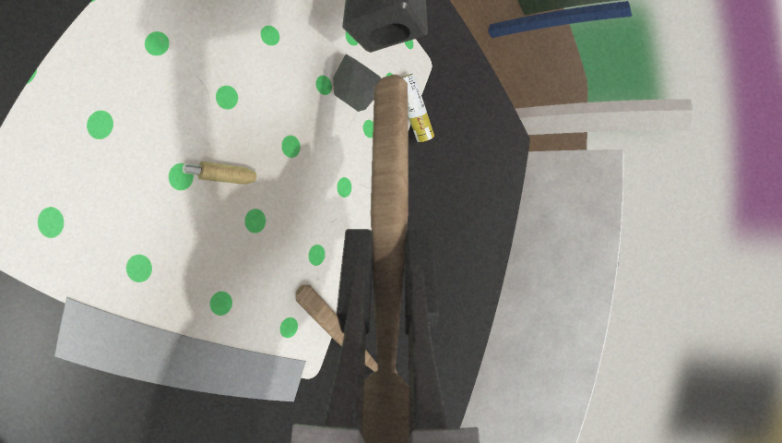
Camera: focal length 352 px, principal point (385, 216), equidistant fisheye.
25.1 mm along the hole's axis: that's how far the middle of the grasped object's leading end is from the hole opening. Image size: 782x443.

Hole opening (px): (389, 34)
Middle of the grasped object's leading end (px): (390, 78)
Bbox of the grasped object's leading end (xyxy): [381, 74, 400, 82]
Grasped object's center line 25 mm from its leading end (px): (390, 127)
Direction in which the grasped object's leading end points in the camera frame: [0.02, -0.98, 0.19]
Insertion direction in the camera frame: [0.02, -0.98, 0.19]
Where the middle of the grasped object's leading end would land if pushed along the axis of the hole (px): (391, 37)
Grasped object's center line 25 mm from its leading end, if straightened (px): (390, 127)
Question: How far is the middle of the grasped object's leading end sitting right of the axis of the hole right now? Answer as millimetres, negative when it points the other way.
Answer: 0.9
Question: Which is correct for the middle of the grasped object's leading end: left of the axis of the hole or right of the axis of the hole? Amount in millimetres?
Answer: 0.9 mm right
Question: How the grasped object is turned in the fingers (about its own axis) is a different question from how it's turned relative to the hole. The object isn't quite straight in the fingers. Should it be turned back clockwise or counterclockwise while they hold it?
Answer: It should be turned back clockwise, 28 degrees.
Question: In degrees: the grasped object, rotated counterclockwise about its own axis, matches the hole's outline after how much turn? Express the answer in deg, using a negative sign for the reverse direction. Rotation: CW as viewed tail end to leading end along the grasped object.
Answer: 0
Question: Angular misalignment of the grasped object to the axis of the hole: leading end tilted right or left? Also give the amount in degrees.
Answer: 0°
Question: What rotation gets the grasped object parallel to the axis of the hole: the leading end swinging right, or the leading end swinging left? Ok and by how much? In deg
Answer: 0°
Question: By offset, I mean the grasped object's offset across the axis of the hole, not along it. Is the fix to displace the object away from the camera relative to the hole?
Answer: No
